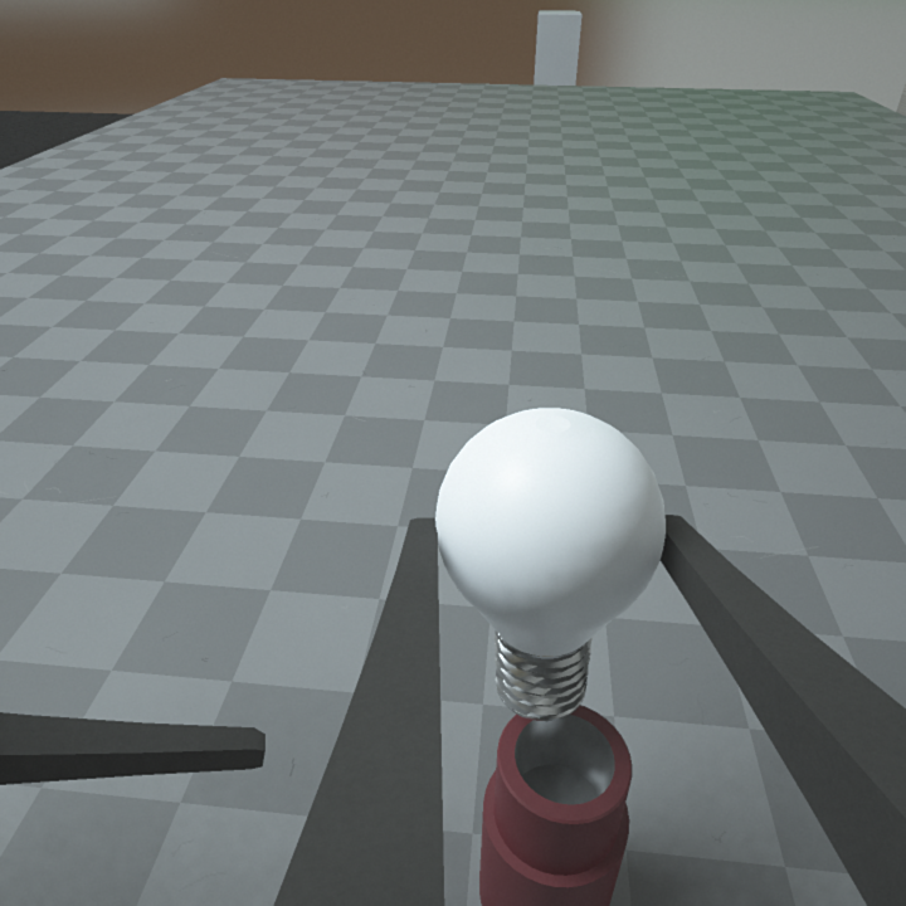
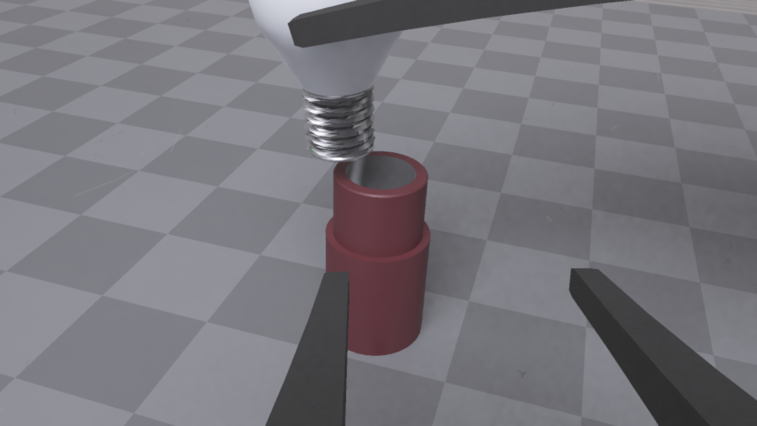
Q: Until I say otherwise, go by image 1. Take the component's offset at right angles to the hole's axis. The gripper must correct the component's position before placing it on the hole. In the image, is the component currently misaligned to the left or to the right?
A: To the left

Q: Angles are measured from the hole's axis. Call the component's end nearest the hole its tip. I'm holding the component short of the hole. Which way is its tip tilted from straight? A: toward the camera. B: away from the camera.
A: A

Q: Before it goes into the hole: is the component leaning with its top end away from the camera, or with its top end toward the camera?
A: away

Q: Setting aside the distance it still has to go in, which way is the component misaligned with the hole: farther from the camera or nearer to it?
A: Farther

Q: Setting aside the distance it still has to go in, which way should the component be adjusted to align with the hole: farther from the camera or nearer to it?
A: Nearer

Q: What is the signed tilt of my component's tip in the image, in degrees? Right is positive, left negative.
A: 3°

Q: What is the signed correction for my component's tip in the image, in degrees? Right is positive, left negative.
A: -3°
